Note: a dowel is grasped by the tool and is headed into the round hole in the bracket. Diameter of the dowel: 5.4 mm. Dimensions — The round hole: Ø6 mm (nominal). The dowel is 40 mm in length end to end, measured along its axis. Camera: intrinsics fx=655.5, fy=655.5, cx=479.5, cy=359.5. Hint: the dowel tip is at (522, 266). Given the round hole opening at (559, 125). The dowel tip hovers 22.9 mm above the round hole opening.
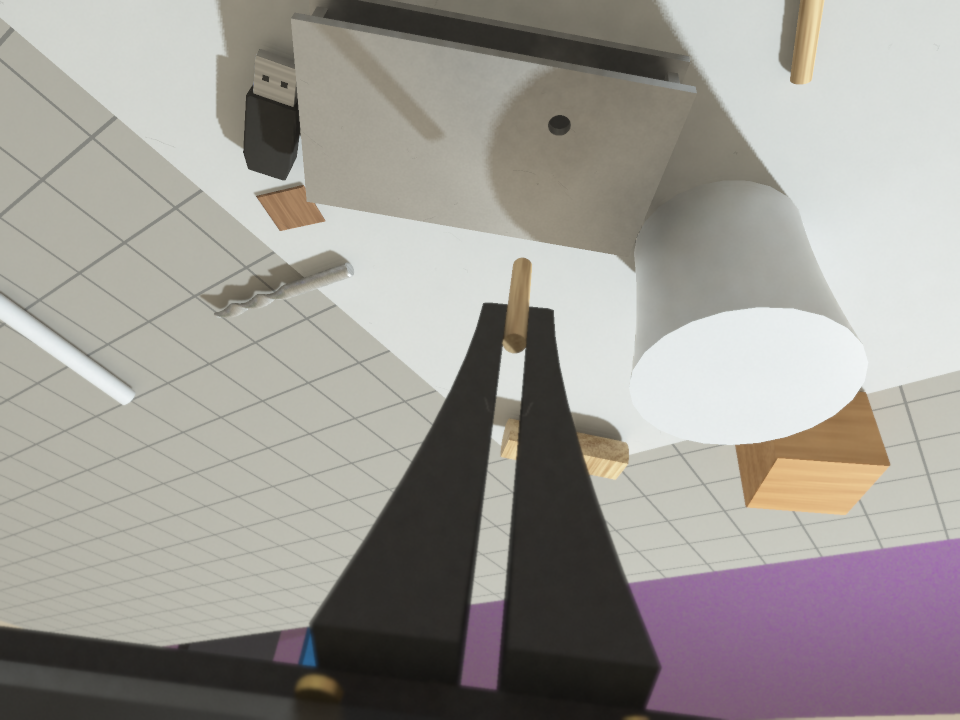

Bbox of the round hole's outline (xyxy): [548, 115, 570, 135]
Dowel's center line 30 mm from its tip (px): (516, 321)
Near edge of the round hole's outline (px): (560, 115)
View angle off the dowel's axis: 26 deg
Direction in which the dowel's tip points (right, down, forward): [0.10, -0.56, 0.82]
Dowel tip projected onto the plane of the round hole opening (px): (526, 214)
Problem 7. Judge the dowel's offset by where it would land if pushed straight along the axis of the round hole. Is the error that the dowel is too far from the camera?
Yes
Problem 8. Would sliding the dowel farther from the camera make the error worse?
Yes
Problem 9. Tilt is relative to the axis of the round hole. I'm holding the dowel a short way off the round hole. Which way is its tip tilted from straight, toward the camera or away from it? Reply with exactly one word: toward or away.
away
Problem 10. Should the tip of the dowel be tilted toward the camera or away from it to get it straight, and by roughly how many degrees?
Toward the camera, 16°
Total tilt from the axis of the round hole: 16 deg
